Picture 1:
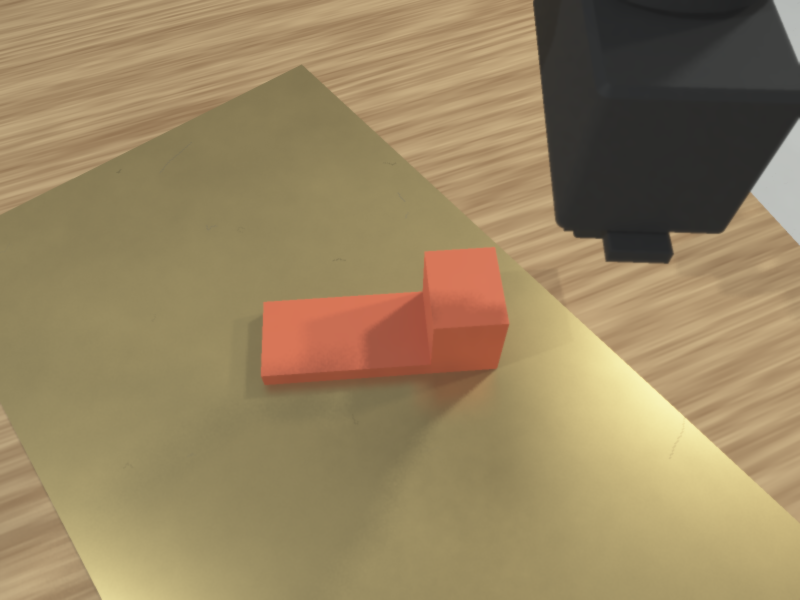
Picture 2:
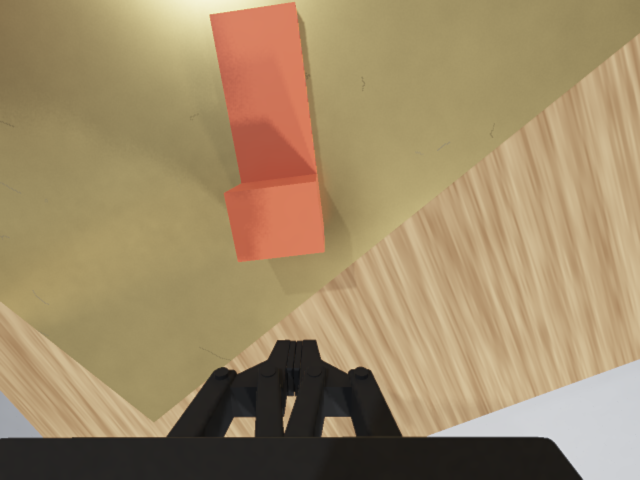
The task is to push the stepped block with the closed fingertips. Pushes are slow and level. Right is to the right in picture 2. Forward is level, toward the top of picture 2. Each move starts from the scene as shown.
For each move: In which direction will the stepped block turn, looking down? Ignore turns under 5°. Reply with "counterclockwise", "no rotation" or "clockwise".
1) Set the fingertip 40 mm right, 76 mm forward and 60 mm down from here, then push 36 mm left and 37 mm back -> clockwise
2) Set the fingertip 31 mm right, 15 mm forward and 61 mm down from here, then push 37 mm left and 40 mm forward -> clockwise
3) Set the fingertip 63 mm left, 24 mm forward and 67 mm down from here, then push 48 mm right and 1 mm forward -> counterclockwise
